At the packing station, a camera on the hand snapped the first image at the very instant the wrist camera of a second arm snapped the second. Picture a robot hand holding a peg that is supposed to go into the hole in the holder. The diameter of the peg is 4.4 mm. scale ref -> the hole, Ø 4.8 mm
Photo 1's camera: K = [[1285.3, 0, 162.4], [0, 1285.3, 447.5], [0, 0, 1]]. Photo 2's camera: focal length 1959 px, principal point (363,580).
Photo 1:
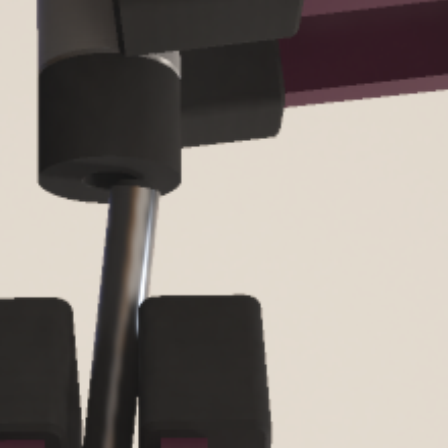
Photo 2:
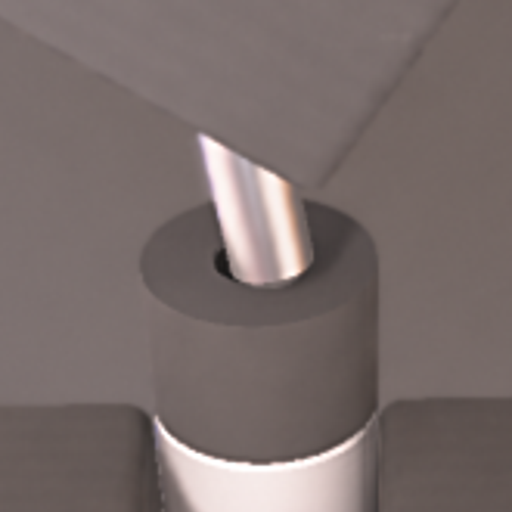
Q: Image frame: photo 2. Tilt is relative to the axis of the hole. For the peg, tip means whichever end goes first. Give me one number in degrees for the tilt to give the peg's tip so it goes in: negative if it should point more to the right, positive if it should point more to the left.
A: +9°

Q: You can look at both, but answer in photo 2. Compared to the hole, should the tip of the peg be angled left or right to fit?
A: Left.

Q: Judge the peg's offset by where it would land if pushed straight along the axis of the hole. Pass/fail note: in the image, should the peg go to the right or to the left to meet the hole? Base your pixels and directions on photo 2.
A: To the left

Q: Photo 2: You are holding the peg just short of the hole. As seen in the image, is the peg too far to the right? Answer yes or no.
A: Yes

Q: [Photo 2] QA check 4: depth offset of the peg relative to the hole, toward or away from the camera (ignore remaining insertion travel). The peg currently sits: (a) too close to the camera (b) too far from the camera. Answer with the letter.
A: a

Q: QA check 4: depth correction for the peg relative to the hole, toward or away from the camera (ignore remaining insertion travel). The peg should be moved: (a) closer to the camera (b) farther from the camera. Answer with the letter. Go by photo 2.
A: b

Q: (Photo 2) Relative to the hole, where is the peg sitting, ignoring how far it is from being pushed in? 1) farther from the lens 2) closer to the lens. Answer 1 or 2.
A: 2

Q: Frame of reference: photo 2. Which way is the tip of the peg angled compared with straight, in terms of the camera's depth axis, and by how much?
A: Toward the camera, 8°

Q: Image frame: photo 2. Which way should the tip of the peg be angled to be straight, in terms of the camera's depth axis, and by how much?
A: Away from the camera, 8°
